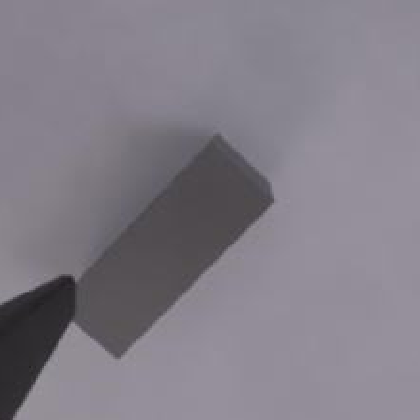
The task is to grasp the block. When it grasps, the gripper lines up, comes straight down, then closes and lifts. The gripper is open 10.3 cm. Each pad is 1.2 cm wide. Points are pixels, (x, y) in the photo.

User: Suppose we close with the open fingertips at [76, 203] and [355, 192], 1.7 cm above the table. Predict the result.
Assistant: It's held firmly, and lifts cleanly.
